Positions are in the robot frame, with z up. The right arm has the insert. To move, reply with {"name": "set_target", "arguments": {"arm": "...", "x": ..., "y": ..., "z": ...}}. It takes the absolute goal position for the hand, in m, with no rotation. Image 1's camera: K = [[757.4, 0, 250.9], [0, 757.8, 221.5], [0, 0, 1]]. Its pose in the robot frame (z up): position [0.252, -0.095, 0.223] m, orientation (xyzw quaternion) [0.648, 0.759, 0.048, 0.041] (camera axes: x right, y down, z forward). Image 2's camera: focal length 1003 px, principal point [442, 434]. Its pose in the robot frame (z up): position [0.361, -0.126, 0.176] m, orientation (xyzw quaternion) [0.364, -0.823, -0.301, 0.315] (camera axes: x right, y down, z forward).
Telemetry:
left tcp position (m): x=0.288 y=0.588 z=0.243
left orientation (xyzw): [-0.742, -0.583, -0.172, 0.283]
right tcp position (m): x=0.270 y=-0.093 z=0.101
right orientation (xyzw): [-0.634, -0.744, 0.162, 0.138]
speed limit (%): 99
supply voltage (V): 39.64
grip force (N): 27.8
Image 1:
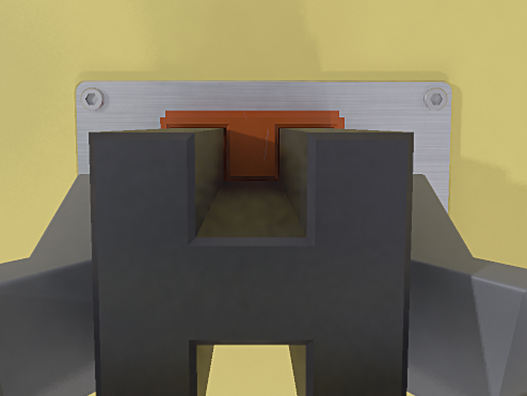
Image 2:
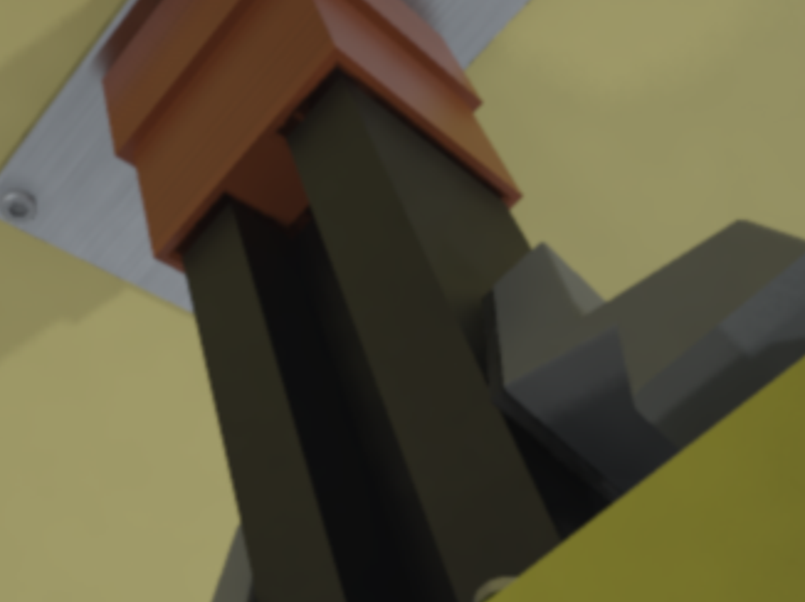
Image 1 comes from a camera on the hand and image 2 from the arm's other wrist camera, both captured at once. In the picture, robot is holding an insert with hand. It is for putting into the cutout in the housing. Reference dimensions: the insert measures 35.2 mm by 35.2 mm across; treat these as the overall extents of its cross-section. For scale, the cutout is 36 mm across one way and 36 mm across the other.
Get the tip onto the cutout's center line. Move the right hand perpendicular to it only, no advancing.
{"name": "set_target", "arguments": {"arm": "right", "x": 0.270, "y": -0.093, "z": 0.101}}
